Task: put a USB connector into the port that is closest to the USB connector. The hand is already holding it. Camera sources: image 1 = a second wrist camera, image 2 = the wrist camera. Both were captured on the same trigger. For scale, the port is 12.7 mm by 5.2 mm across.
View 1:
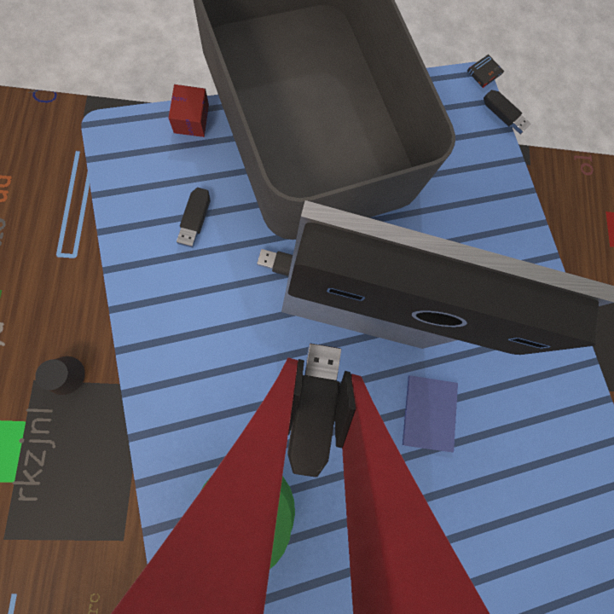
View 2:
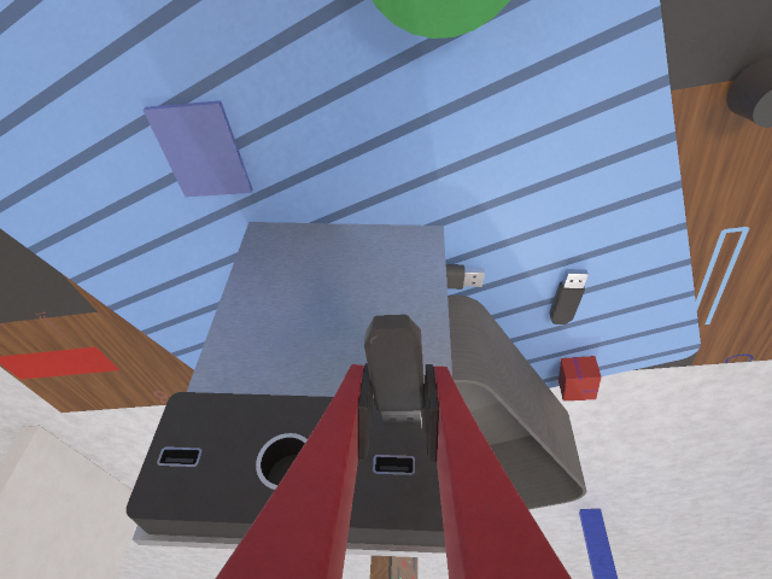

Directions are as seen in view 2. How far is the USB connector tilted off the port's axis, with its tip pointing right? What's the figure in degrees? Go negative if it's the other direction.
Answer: 4.7

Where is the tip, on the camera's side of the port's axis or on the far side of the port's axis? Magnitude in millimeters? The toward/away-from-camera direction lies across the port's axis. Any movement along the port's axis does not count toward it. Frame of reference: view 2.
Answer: 5 mm to the far side

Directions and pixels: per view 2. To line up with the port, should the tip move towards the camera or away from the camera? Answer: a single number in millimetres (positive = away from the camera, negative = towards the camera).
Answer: -5

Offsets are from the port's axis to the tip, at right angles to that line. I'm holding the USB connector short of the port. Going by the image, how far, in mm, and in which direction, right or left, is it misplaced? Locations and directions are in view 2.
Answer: 3 mm, right

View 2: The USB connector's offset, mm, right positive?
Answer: 3 mm

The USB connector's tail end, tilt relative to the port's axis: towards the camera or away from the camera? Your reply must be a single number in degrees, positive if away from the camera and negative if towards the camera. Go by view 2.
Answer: 3.9

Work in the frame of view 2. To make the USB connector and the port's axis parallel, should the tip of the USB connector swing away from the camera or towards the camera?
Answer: Away

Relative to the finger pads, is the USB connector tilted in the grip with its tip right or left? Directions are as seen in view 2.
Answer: Right

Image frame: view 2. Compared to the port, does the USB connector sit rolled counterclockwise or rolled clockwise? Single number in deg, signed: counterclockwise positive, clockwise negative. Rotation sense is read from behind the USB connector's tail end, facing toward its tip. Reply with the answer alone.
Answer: 0.6
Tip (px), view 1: (325, 345)
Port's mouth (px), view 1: (345, 294)
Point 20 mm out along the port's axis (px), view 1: (333, 345)
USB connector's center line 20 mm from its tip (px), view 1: (316, 399)
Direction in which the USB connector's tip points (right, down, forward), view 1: [0.16, -0.98, 0.15]
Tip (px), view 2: (402, 423)
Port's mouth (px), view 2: (394, 464)
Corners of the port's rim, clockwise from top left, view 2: (375, 456), (412, 458), (412, 472), (375, 471)
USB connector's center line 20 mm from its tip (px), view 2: (398, 384)
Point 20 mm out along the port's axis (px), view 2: (394, 436)
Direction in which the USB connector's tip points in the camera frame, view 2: [0.09, 0.73, 0.67]
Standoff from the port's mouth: 20 mm
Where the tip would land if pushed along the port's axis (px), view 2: (402, 451)
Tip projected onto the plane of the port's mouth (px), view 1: (336, 295)

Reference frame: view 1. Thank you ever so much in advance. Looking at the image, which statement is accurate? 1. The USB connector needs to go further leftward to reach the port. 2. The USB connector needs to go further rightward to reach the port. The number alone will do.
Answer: 2
